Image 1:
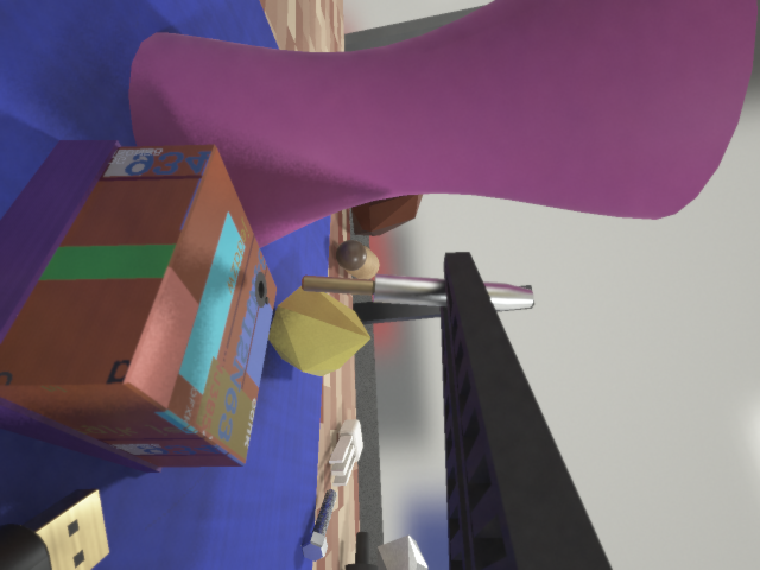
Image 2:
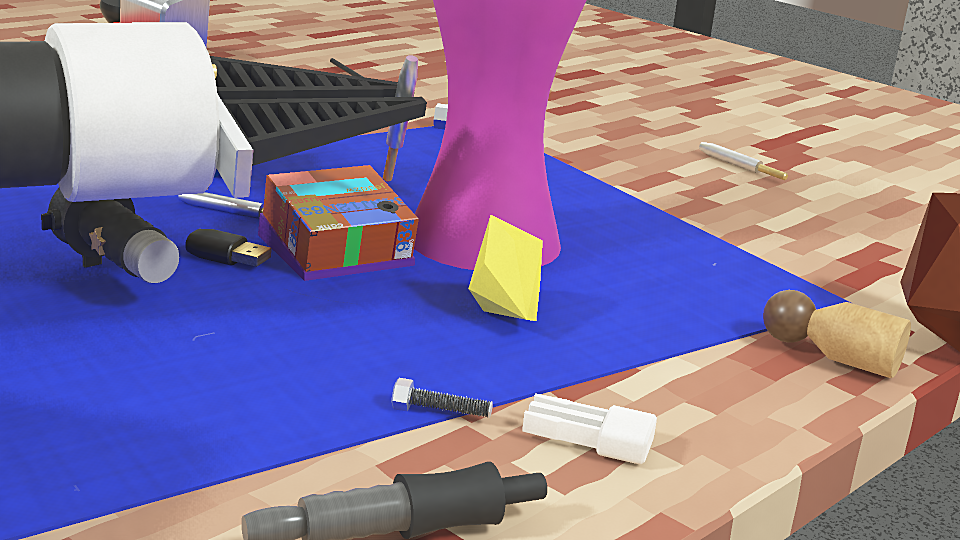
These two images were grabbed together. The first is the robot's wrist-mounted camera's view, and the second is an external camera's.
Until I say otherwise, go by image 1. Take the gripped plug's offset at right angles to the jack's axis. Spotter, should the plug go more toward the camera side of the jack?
No

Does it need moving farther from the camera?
Yes.

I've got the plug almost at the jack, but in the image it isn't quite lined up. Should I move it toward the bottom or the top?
bottom

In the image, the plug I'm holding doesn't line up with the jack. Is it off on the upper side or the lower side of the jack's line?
upper

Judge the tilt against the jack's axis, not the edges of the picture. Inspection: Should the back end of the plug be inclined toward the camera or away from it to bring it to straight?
The back end should be inclined 5° toward the camera.

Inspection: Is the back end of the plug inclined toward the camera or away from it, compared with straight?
The back end is inclined 5° away from the camera.

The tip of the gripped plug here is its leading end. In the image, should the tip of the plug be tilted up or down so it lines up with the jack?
down
